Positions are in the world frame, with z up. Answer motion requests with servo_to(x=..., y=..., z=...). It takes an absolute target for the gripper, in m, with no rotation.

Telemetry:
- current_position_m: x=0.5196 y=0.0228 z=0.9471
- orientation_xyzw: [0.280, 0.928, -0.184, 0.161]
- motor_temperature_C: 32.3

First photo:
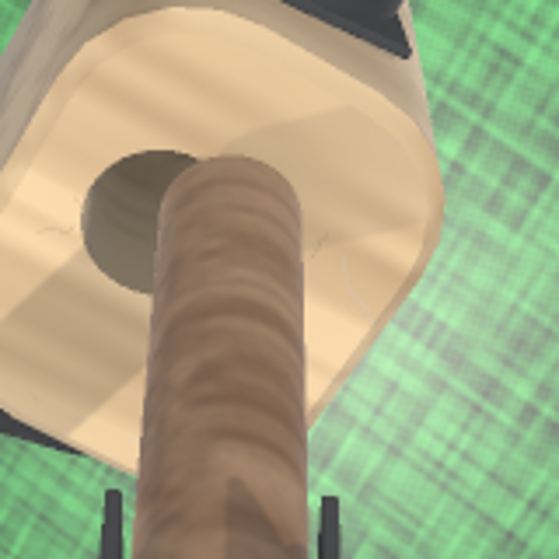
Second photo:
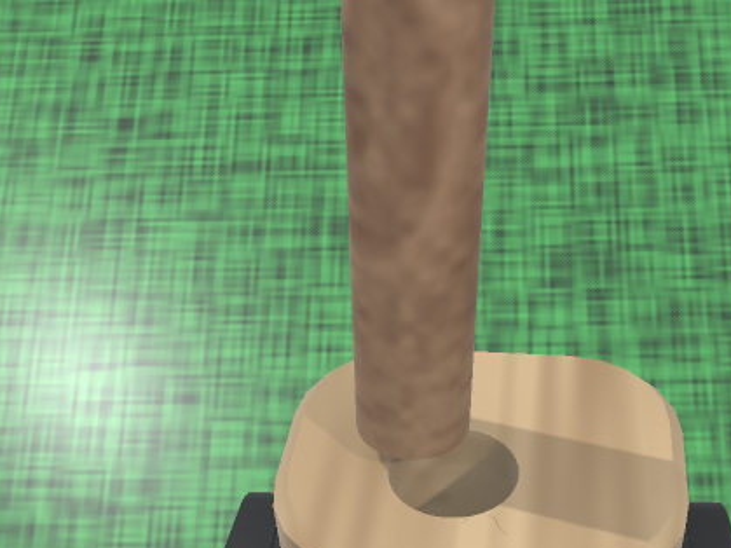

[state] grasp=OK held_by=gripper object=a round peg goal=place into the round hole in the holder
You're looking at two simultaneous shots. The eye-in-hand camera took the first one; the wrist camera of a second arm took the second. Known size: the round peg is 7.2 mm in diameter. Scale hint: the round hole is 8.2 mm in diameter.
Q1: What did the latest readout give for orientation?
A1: [0.280, 0.928, -0.184, 0.161]
